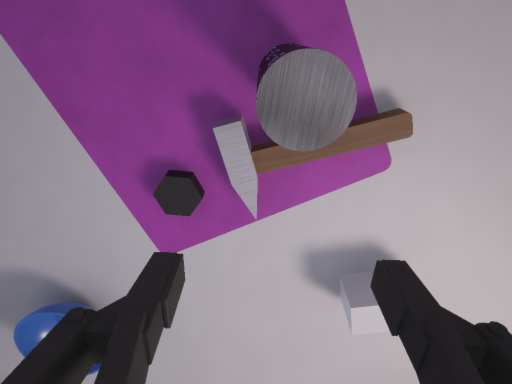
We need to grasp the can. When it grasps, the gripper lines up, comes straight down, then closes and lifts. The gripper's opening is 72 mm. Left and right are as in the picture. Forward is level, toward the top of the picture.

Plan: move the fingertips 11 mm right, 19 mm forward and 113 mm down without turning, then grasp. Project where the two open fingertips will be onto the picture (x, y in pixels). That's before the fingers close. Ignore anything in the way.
[234, 134] and [340, 138]

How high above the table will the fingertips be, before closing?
96 mm

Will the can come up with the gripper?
No.

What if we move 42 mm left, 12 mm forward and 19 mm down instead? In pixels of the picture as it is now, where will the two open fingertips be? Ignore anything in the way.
[91, 212] and [263, 218]

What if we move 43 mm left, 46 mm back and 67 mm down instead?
[146, 254] and [259, 258]
